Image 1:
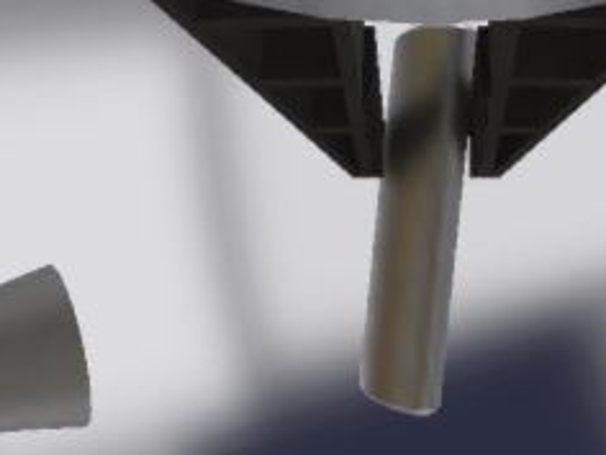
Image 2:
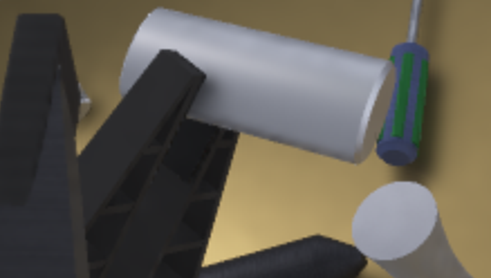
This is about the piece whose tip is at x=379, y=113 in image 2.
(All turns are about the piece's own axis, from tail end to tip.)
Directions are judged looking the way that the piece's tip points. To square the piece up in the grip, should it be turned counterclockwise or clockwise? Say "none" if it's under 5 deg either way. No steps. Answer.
Clockwise

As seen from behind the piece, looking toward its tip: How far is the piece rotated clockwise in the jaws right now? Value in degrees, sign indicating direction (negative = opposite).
-23

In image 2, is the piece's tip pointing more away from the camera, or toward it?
Toward
